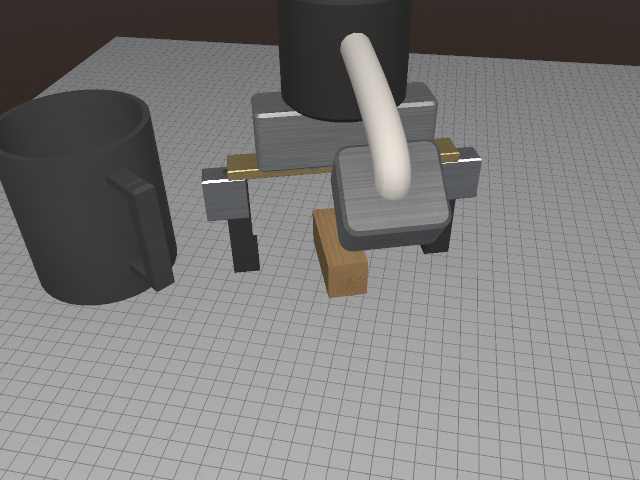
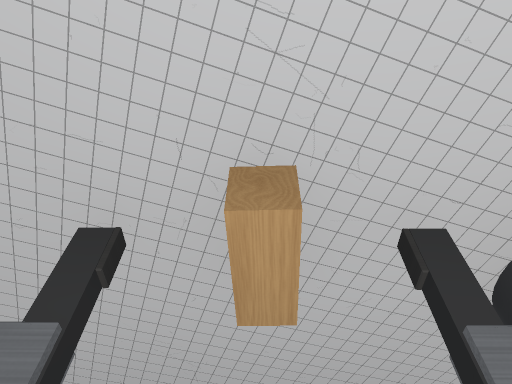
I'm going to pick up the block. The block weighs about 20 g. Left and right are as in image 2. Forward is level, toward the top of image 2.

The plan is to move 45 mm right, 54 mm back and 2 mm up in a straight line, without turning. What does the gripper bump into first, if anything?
The mug
